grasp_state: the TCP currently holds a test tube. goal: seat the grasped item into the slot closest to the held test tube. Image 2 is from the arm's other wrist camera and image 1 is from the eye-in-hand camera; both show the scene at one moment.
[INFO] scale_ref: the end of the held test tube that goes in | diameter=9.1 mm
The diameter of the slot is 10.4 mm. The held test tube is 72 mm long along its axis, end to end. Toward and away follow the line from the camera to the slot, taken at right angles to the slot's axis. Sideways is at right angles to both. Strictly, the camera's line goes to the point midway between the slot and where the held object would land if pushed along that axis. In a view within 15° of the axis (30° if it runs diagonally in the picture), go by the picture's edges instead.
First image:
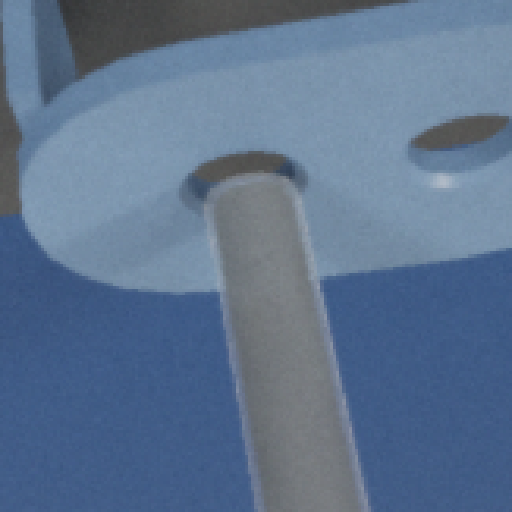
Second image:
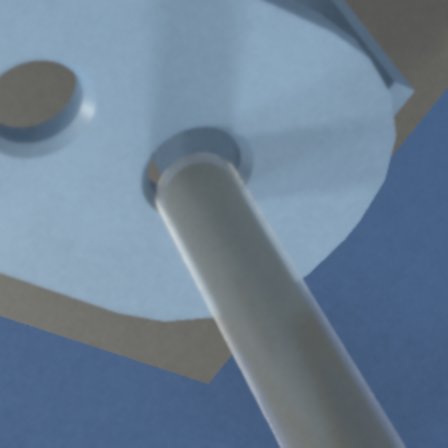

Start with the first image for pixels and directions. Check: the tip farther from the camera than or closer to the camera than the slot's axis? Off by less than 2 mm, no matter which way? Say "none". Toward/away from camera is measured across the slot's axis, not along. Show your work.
The first image: tip at [250, 193], slot at [243, 187]
The second image: tip at [194, 184], slot at [197, 172]
Let g be the gap along the axis, d the offset away from the first image's camera, and s the offset to the right in the first image
s ≈ 0.5 mm
In the first image it looks 0.8 mm out along the axis: 0.85 g + 0.53 d = 0.8
In the second image it looks 0.9 mm out along the axis: 0.7 g - 0.4 d - 0.6 s = 0.9
Solving: g = 1.3 mm, d = -0.6 mm
Final answer: none
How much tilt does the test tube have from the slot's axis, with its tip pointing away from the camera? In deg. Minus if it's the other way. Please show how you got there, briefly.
Tip at [250, 193]
30 mm back along its center line: [310, 499]
If it were straight, that would be at [308, 495]
The difference has a component of 4.9 px farther from the camera
At about 4.32 px/mm, that's 4.9 / 4.32 = 1.1 mm
Its tail end leans asin(1.1 / 30) = 2° that way, so its tip points closer to the camera
Final answer: -2
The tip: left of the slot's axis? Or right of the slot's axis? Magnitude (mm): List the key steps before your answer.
Tip at [250, 193], slot at [243, 187]
Gap along the axis ≈ 1.4 mm
Pushed straight in, it lands at [247, 182]
Its miss has a component of 5.5 px right
Scale that way ≈ 10.43 px/mm
Offset = 5.5 / 10.43 = 0.5 mm
Final answer: 0.5 mm right
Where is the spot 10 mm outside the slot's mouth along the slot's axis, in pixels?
[260, 276]
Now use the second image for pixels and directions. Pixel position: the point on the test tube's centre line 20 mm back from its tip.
[268, 317]
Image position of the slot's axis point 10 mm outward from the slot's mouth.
[230, 236]
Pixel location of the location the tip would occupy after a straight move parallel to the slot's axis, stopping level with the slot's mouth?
[189, 176]
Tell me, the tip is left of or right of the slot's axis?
Left
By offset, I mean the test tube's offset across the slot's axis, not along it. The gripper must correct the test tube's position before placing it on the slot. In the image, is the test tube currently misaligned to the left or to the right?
To the left
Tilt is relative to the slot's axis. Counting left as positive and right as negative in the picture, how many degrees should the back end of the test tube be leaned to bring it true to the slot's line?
2°
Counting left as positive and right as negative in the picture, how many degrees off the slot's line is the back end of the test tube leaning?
-2°
